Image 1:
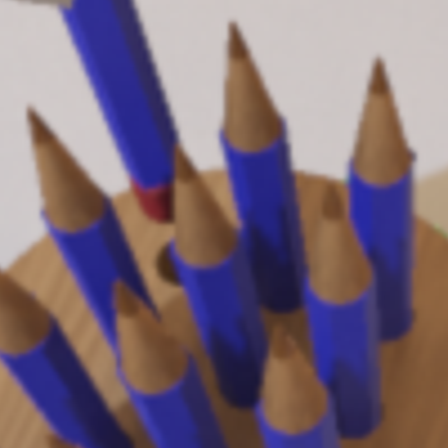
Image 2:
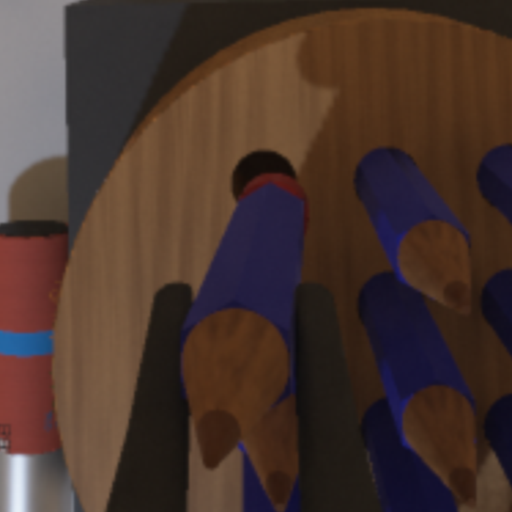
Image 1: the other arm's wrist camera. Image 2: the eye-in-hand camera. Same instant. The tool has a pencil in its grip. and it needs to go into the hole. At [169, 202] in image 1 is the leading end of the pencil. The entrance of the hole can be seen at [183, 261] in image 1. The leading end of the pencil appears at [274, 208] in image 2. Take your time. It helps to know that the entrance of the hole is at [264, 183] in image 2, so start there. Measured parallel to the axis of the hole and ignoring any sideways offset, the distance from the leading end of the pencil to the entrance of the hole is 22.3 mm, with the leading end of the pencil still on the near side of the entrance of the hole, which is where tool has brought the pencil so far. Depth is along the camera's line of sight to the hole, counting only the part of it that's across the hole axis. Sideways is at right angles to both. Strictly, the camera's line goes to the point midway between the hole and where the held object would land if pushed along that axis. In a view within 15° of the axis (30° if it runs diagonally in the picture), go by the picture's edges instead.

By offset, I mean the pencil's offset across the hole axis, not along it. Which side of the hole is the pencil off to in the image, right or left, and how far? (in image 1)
Right, 1.1 mm

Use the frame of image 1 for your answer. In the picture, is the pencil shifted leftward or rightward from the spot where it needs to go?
It's shifted rightward.

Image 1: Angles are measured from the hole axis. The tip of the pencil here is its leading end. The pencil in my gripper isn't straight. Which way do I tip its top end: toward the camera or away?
Toward the camera.
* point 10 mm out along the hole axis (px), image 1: [175, 236]
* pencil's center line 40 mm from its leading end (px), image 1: [112, 47]
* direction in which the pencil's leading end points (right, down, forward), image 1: [0.04, 0.46, 0.89]
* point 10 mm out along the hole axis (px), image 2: [265, 194]
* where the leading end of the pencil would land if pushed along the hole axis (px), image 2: [270, 181]
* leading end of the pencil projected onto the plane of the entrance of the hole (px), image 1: [189, 261]
